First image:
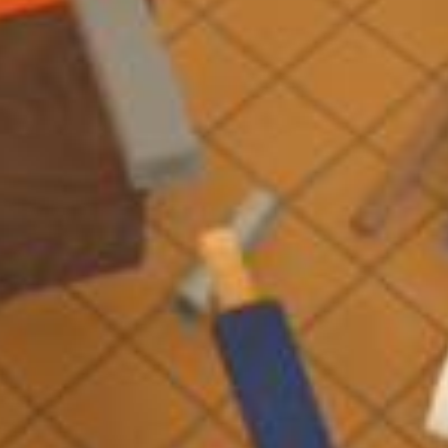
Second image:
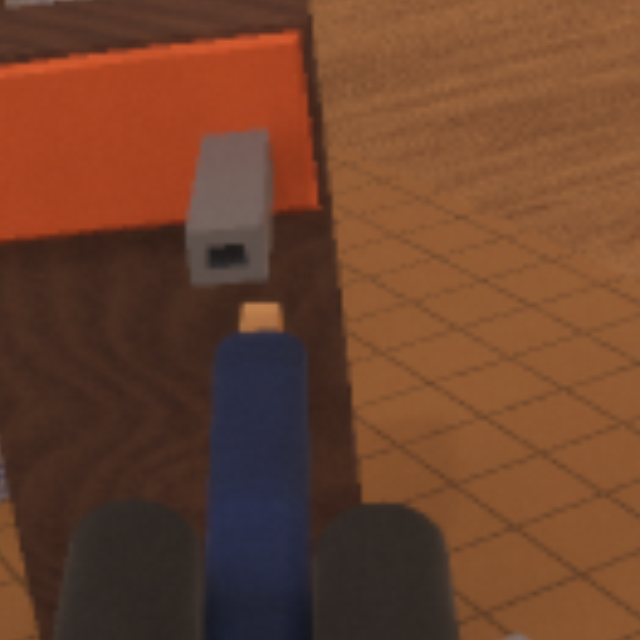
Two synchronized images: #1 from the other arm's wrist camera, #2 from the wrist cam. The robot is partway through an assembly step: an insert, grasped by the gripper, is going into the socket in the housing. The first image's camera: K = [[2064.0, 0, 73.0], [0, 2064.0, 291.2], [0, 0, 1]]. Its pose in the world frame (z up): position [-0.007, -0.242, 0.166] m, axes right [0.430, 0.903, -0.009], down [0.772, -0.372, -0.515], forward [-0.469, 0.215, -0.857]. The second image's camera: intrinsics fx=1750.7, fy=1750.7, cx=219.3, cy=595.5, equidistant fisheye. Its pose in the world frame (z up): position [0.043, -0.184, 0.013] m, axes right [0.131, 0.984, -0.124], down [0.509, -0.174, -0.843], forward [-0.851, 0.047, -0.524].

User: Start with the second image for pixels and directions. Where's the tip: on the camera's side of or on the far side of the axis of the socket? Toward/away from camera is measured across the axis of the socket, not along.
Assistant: far side

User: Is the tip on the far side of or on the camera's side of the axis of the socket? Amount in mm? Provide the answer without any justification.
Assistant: 2 mm to the far side

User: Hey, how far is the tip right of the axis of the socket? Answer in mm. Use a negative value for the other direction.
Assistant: 4

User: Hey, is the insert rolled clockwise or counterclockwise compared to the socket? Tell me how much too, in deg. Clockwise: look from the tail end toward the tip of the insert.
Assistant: Can't tell exactly from this view: somewhere between 28 degrees clockwise and 2 degrees counterclockwise. I'd look again from closer, or from another side.

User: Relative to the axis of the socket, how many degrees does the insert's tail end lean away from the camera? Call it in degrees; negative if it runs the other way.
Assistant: 3

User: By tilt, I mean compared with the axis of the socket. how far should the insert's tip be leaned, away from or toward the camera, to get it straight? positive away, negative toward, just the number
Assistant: +3°

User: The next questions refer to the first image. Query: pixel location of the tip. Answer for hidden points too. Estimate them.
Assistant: [215, 235]

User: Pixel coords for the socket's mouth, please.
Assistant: [167, 168]

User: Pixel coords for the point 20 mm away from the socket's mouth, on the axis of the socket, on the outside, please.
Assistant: [212, 296]

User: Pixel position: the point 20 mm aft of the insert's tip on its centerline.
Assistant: [264, 369]

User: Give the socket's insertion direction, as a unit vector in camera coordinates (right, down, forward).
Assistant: [-0.26, -0.83, 0.50]

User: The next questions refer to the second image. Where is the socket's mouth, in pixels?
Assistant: [226, 256]

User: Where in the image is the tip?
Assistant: [261, 312]

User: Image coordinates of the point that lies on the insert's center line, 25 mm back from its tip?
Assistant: [260, 428]

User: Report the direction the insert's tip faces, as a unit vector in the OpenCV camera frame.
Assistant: [0.03, -0.57, 0.82]

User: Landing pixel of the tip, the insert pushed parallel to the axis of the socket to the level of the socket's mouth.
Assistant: [263, 279]

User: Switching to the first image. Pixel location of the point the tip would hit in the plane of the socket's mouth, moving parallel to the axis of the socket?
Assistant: [193, 176]

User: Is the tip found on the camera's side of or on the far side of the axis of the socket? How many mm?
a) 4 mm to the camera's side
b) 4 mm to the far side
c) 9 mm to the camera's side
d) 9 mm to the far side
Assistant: b

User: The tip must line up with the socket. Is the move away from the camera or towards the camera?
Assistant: towards

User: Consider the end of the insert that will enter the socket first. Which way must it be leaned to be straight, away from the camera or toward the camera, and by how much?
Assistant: Away from the camera, 3°
